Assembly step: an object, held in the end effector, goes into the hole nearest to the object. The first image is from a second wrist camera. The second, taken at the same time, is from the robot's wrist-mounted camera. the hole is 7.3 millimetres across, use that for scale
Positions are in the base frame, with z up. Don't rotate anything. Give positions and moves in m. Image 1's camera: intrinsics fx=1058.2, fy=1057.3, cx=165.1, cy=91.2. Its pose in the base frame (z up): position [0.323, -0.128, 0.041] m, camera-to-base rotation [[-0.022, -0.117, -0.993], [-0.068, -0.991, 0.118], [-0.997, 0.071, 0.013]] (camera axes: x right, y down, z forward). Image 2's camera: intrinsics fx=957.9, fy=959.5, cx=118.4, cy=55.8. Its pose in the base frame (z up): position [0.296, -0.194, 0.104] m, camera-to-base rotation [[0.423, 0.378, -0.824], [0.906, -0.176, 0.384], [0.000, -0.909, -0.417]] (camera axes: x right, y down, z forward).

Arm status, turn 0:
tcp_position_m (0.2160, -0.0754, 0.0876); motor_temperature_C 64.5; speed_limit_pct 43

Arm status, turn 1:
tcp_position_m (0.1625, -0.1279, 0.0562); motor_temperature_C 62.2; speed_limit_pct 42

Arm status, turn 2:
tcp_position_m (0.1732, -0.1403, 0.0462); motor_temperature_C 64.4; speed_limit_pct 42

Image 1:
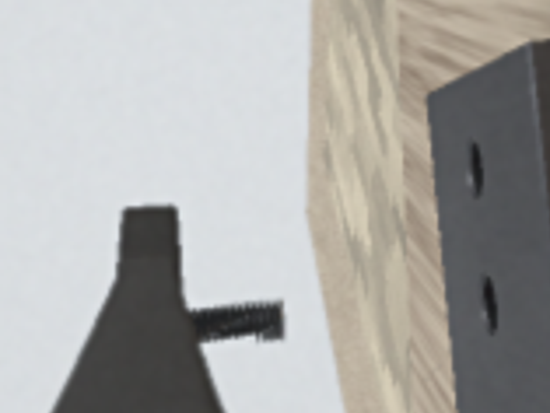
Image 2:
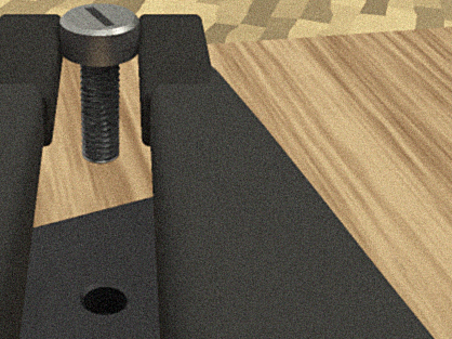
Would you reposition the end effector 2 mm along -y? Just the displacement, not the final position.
(0.0000, -0.0020, 0.0000)
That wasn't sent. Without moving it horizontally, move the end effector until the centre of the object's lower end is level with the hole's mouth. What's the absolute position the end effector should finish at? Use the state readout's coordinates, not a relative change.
(0.1732, -0.1403, 0.0191)
